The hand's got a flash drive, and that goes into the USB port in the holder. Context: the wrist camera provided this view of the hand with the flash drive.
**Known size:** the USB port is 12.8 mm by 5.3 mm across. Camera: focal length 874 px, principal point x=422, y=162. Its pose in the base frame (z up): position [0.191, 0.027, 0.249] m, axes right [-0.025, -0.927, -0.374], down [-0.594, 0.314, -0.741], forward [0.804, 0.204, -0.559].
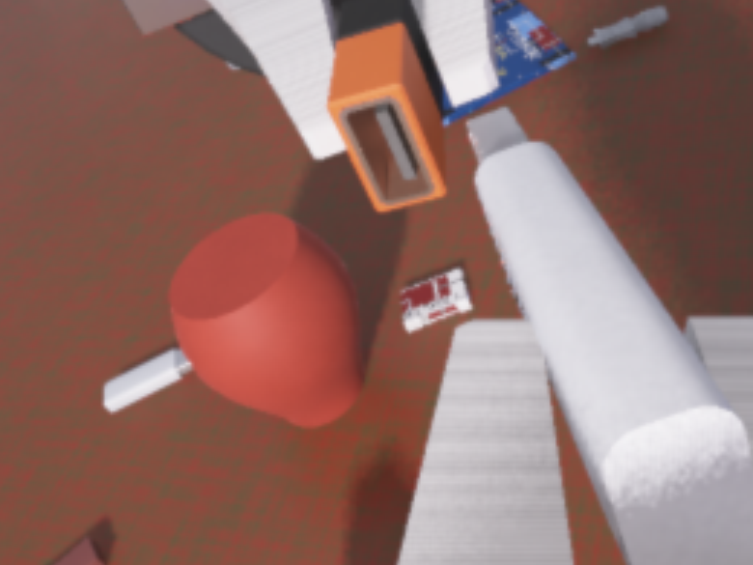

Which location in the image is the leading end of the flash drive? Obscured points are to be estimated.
x=503, y=165
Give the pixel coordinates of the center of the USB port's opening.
x=388, y=153
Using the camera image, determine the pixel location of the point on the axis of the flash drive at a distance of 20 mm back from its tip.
x=555, y=263
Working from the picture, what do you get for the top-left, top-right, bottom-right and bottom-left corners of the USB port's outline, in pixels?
x=344, y=113, x=391, y=100, x=429, y=190, x=385, y=201
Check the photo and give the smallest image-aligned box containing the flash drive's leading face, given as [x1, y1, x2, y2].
[464, 105, 539, 222]
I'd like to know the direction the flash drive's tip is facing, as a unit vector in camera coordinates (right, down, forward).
[-0.12, -0.39, 0.91]
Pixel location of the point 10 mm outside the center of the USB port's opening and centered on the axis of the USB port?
x=385, y=214
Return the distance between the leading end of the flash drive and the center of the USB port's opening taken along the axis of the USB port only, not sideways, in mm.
6 mm
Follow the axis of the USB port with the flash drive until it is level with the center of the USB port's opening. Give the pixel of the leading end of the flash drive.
x=498, y=128
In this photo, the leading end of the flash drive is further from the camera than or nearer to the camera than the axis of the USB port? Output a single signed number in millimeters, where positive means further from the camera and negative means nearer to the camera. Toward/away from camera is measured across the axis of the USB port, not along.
-3
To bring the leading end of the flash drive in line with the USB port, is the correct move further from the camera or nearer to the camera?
Further
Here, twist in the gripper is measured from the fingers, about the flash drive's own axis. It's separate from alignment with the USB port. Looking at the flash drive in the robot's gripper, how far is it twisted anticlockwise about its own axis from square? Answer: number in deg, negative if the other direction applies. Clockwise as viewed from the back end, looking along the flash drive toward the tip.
+17.6
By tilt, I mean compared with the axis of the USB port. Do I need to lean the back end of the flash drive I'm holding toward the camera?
No.
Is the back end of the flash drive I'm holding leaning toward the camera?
Yes.
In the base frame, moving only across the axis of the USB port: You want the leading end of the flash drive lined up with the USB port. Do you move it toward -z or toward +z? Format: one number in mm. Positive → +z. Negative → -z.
+1
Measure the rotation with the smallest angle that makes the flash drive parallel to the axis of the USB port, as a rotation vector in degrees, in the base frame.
[0, -11, -12]
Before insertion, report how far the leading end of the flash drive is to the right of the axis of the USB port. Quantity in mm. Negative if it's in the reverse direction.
+12
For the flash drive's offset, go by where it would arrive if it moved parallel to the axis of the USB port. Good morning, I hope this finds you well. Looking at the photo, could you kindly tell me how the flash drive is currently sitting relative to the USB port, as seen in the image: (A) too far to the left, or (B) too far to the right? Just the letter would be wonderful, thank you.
B
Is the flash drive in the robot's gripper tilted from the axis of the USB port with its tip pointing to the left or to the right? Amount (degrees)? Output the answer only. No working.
Left, 7.8°
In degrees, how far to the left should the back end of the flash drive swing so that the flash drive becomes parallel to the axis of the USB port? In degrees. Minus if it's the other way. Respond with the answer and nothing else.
+7.8
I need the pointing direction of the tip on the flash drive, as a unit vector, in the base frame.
[0.97, 0.18, -0.17]
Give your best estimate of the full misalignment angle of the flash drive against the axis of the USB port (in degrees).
16.6°
